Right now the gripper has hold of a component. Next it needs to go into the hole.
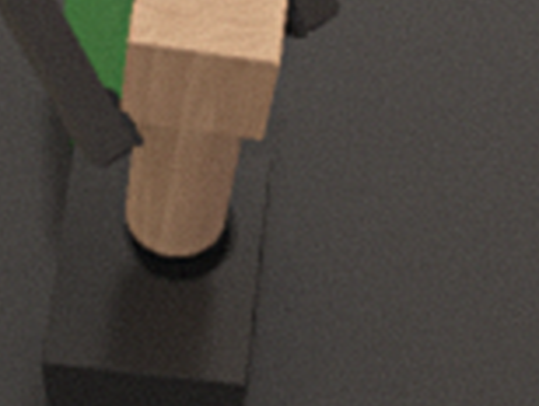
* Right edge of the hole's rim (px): (230, 232)
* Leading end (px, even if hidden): (175, 214)
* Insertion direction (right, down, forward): [0.03, 0.35, 0.94]
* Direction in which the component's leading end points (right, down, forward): [-0.05, 0.41, 0.91]
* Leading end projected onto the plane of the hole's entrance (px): (175, 233)
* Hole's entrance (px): (180, 232)

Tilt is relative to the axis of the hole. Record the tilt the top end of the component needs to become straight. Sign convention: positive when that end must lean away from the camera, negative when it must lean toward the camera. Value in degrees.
-4°

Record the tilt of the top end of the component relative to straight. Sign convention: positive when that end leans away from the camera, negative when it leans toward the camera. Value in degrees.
4°
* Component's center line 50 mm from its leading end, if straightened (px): (175, 130)

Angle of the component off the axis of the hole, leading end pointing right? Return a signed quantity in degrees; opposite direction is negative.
-5

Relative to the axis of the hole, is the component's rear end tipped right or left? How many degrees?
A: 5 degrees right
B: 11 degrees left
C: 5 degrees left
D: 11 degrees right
A
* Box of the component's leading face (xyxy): [130, 175, 219, 253]
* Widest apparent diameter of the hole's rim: 100 px
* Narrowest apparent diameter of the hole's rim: 89 px
